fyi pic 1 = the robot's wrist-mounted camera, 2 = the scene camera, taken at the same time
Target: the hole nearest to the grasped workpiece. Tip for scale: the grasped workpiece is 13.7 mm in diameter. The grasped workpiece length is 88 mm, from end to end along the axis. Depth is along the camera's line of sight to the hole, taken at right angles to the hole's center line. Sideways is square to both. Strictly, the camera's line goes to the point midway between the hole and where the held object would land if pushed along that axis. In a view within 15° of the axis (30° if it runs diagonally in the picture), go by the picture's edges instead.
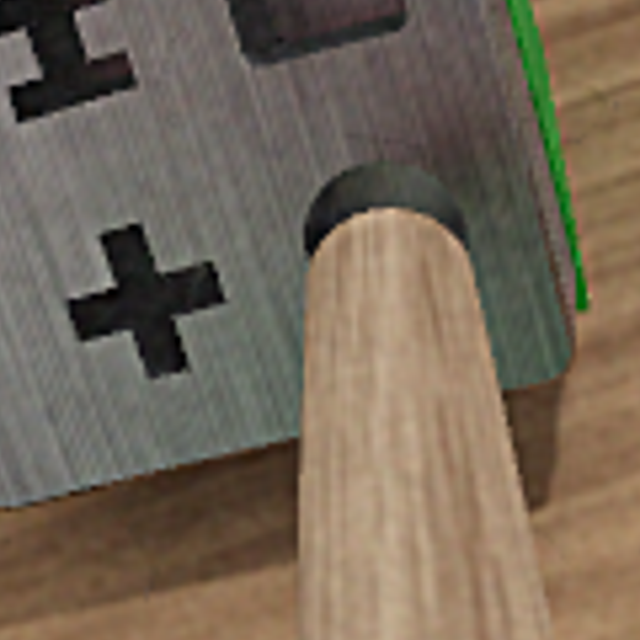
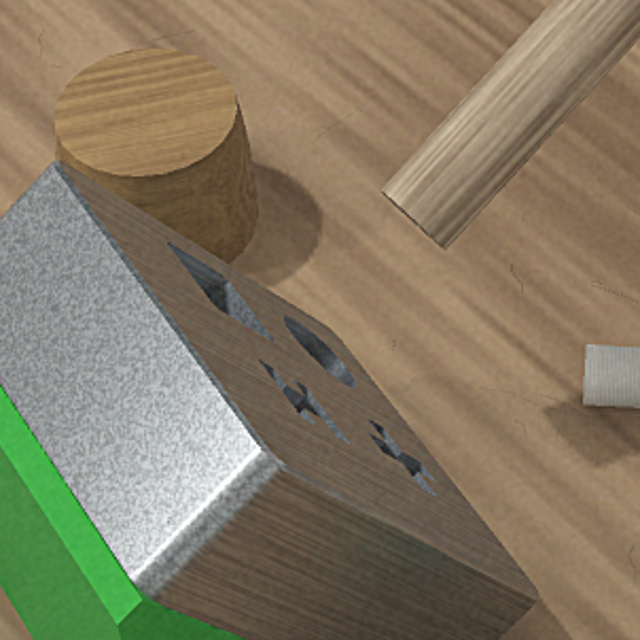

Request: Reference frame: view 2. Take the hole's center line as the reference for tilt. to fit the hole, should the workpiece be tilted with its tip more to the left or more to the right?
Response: left

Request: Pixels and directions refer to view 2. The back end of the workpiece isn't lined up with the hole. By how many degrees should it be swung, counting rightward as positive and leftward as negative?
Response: +2°

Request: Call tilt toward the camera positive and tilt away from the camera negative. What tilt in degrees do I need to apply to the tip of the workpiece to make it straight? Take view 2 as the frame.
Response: -8°
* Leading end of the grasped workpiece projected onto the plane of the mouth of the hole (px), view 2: (303, 333)
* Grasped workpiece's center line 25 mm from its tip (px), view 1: (402, 412)
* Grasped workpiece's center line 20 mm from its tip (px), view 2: (500, 124)
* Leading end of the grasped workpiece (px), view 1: (390, 287)
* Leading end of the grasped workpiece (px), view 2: (412, 220)
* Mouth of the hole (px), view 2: (320, 351)
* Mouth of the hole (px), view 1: (385, 240)
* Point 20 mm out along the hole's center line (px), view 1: (360, 299)

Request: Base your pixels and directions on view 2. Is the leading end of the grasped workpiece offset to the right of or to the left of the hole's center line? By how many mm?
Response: 3.9 mm left

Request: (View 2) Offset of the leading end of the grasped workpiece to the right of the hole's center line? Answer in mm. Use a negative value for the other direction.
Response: -3.9
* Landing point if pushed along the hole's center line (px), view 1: (416, 215)

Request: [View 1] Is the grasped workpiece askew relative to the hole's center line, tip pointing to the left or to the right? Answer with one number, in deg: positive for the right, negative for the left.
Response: -9

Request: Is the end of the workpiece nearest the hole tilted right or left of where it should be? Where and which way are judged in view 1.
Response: left
